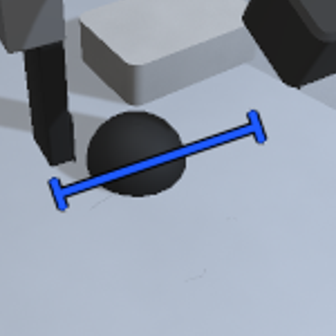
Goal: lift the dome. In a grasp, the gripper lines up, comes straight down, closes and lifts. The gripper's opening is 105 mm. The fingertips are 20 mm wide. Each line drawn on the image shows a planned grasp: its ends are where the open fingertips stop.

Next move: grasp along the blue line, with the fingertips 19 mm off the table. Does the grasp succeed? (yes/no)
no
